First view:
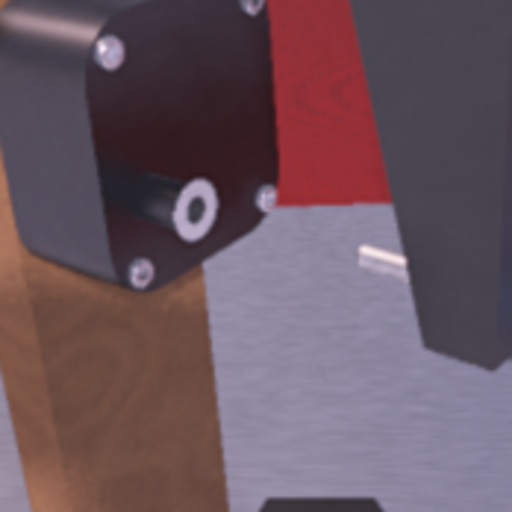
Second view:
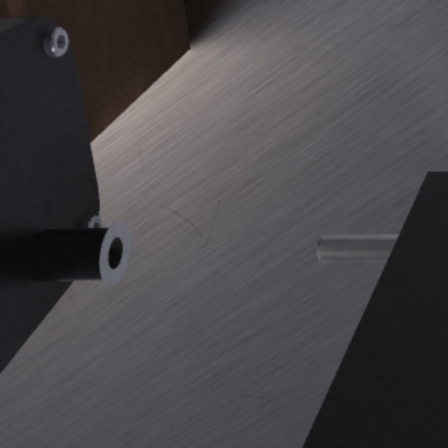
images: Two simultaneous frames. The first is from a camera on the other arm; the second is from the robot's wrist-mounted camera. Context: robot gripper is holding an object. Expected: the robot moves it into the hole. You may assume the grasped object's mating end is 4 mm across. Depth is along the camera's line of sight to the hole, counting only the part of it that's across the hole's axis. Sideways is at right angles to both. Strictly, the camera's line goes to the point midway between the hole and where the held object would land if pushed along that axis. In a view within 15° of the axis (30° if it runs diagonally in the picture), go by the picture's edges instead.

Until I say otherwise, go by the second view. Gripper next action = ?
It's lined up and straight, so push it straight in.
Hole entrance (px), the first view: (195, 210)
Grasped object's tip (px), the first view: (363, 254)
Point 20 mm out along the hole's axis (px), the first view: (296, 238)
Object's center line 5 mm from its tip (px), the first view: (391, 263)
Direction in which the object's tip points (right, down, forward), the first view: [-0.80, -0.26, 0.54]
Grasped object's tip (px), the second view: (318, 247)
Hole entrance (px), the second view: (115, 253)
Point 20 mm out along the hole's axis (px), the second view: (242, 249)
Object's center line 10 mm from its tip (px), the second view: (382, 247)
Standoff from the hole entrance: 32.0 mm
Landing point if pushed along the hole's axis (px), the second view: (114, 254)
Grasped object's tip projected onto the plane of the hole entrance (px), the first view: (195, 208)
